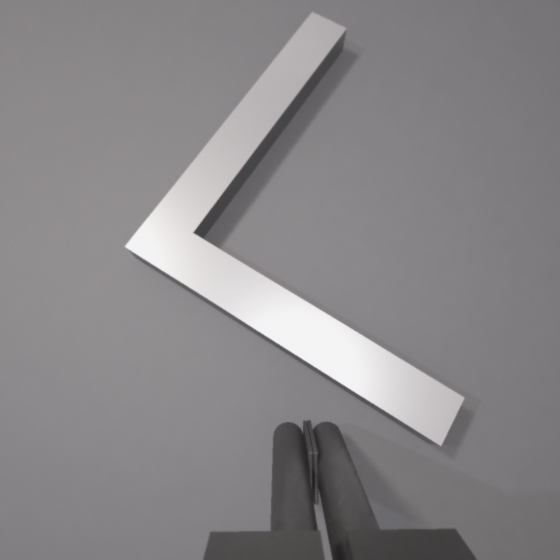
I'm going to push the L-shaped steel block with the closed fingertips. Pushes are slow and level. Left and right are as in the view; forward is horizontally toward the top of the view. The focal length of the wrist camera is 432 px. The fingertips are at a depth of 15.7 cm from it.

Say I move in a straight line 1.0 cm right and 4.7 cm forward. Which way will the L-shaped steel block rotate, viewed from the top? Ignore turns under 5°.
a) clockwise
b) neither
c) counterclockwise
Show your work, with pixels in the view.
The push goes from (306, 441) to (328, 316).
In the view, it goes mostly up.
The center of mass is at (271, 219).
The push's line passes right of the center of mass.
Pushing up, right of the center of mass, turns it counterclockwise.
Answer: c
